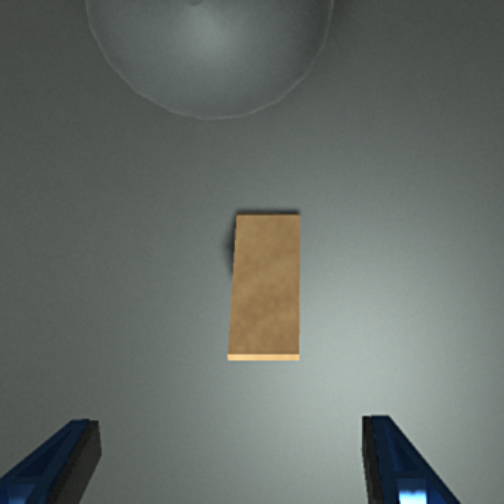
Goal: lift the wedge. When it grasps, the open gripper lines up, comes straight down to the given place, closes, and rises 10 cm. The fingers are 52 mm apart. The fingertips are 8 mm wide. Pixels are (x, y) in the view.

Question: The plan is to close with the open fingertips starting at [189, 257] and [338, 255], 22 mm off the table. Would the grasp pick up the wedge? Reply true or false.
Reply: false
